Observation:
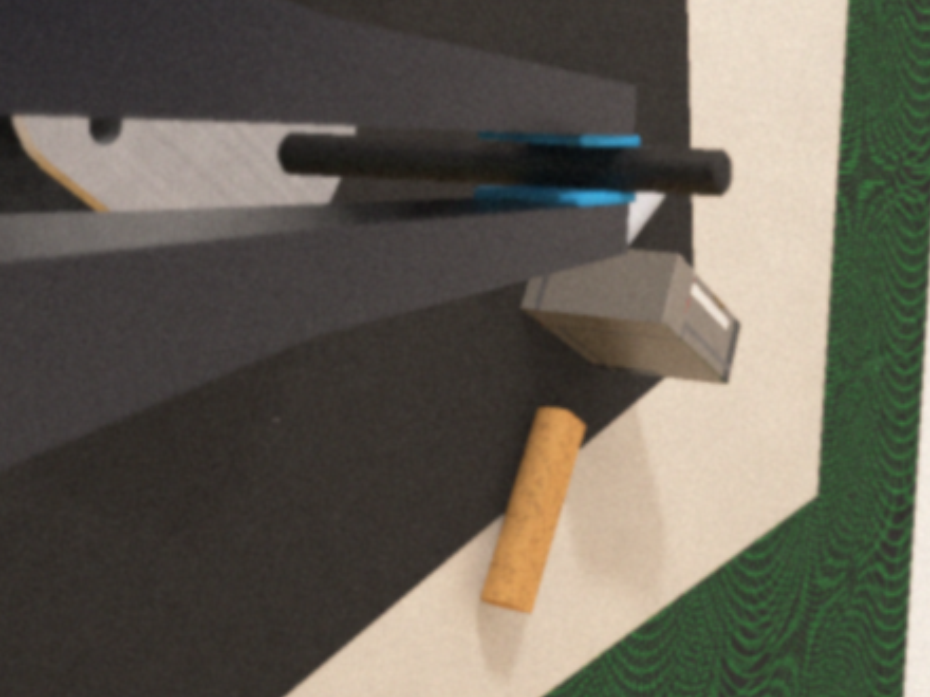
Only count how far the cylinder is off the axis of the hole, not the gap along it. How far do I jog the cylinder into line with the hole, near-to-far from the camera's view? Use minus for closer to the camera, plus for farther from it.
+2 mm
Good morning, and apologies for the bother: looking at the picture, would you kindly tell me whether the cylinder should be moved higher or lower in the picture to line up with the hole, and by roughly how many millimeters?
Higher, by 2 mm
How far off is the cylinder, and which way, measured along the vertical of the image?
2 mm toward the bottom
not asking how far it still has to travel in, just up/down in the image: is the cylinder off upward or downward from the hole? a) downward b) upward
a
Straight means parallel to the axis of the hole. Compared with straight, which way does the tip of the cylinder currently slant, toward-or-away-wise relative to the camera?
Toward the camera
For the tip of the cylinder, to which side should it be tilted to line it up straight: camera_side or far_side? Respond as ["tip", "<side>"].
["tip", "far_side"]
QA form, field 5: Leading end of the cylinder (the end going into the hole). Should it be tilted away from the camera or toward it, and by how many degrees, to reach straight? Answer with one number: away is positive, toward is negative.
2°
